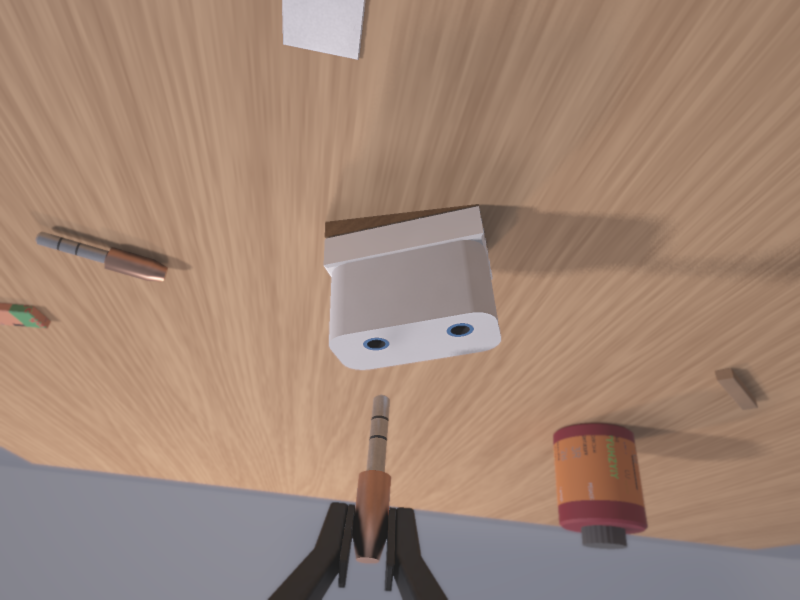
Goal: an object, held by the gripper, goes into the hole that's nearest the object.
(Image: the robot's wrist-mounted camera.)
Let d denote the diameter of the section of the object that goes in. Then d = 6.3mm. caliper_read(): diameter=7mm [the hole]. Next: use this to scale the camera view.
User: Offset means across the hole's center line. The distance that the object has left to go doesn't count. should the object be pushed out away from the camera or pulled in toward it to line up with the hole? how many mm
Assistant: pulled in toward the camera, 10.6 mm
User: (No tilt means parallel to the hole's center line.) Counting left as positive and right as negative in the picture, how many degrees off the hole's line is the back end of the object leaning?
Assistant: 5.7°
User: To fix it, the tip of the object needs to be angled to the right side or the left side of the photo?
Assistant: It needs to be angled to the left side.
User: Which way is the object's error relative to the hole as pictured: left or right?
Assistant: Right
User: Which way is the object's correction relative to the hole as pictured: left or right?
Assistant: Left
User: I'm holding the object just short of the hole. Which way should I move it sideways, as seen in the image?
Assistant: Left.
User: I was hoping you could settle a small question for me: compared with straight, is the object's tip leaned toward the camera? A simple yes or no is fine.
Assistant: No
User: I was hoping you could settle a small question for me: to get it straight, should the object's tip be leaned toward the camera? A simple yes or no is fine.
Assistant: Yes
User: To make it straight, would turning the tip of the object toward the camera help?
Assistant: Yes
